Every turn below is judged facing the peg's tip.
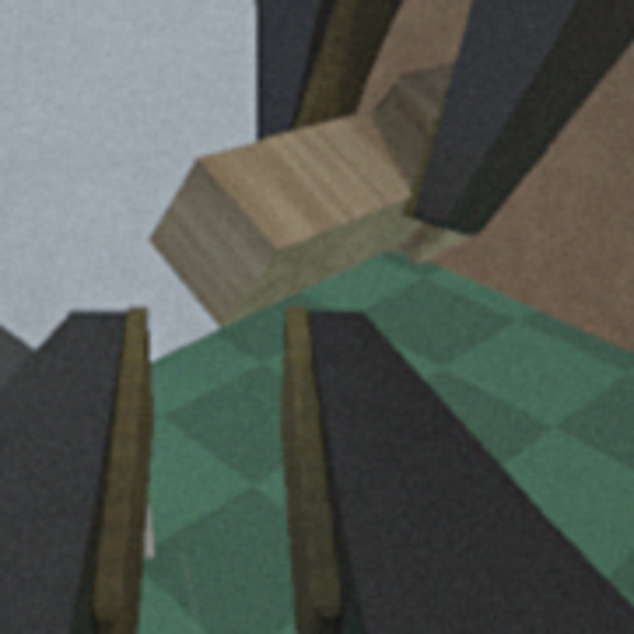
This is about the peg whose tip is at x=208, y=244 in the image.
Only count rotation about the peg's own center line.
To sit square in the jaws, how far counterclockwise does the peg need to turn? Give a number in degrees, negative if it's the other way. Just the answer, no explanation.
+30

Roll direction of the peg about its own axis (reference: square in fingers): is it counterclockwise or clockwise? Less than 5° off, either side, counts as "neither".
clockwise
